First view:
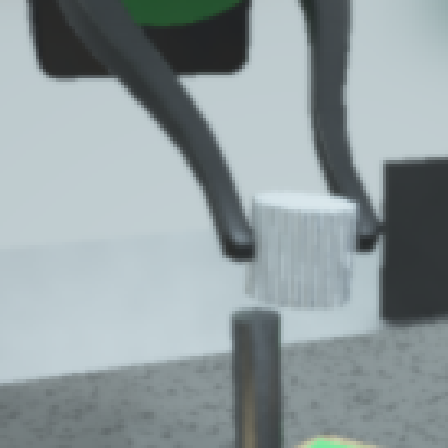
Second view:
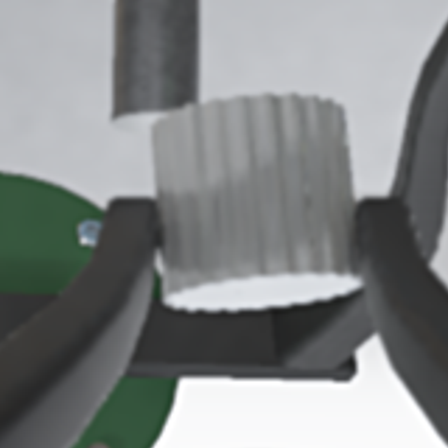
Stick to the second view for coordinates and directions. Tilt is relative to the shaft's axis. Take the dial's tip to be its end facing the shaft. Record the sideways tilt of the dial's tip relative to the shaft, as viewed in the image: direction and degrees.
Left, 5.3°

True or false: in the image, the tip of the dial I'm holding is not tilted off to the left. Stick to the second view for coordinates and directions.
False

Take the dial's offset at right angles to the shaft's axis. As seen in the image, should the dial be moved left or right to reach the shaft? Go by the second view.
Left

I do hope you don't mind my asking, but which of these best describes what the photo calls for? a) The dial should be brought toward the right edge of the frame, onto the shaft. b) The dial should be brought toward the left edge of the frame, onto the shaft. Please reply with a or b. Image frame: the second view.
b

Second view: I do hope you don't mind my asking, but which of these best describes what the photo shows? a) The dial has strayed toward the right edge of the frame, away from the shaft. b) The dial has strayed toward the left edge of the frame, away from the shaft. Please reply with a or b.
a

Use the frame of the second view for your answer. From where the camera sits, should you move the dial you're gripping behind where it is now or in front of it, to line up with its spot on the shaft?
Behind
